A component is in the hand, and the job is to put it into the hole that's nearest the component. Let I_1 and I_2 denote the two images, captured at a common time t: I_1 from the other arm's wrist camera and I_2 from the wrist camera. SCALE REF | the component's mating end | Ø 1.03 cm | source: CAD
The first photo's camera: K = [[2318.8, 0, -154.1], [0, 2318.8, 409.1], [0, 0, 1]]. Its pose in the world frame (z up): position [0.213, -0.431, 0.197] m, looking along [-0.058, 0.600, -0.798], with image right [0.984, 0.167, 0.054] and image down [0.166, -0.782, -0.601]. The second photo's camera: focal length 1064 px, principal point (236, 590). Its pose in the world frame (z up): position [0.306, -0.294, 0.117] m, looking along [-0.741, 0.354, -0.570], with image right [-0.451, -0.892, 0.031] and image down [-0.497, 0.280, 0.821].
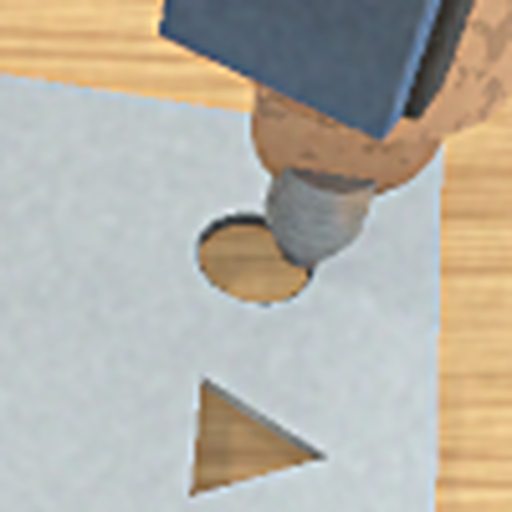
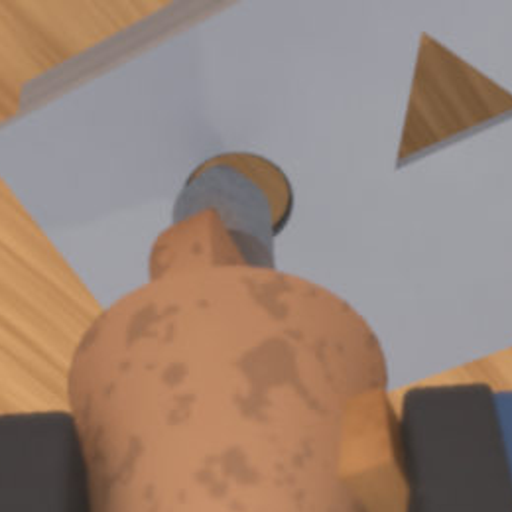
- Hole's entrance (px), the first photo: (255, 257)
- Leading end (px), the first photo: (301, 251)
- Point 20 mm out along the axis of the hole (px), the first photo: (294, 125)
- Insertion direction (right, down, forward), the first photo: [-0.05, 0.60, 0.80]
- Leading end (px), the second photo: (220, 184)
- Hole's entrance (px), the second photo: (237, 203)
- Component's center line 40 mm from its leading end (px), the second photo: (231, 465)
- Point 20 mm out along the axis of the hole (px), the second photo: (243, 325)
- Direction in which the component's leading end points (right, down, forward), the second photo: [-0.03, -0.82, 0.57]
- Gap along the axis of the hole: 2.3 mm
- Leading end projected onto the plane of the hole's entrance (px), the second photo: (219, 171)
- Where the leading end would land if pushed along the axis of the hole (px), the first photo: (297, 265)

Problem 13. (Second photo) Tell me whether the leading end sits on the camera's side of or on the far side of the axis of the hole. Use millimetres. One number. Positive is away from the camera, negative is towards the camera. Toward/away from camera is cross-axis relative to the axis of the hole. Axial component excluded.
-4.1

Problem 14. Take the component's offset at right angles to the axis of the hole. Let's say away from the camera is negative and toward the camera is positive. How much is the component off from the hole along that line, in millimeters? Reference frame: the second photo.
+4.1 mm

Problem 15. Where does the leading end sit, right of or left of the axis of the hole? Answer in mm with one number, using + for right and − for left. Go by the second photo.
-1.7
